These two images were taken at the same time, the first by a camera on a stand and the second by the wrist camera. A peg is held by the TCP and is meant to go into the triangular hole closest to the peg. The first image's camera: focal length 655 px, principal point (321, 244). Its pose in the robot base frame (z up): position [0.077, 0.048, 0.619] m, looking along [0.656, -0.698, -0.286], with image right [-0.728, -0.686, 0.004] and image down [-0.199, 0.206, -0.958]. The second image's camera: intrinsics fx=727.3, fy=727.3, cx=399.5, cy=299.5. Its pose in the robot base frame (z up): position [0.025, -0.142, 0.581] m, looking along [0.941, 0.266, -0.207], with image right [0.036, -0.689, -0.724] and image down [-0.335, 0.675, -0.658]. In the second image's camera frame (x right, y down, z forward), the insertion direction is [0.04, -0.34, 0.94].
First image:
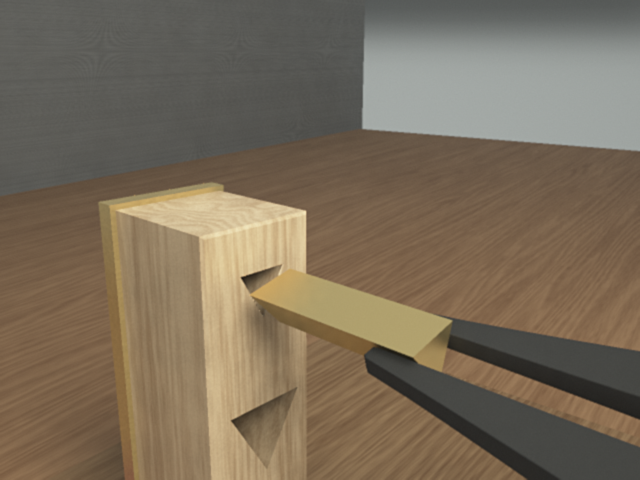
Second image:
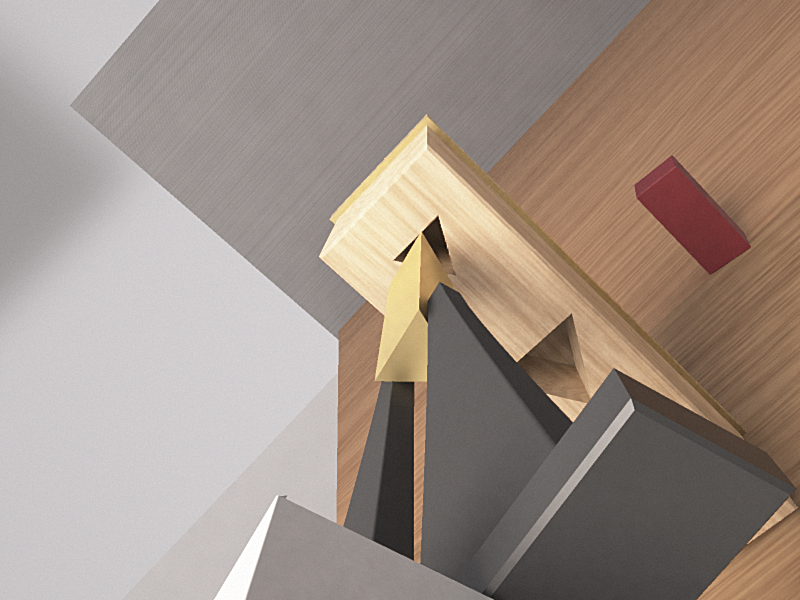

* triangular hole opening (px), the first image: (262, 286)
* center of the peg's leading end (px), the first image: (273, 295)
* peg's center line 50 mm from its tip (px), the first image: (388, 337)
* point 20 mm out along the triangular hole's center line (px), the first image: (302, 300)
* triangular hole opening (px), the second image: (429, 251)
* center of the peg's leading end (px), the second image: (421, 267)
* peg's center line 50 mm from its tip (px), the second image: (419, 329)
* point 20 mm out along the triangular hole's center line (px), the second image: (429, 270)
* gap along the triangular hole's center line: 9.3 mm
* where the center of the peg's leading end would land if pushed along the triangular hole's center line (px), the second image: (421, 258)
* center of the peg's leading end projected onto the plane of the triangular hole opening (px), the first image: (255, 288)

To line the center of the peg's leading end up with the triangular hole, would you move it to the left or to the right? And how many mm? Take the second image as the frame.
right, 2.3 mm

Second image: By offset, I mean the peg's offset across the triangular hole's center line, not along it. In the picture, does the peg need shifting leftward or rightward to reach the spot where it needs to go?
It needs shifting rightward.

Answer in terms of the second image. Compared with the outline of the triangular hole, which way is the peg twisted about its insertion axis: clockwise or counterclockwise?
It's twisted counterclockwise.
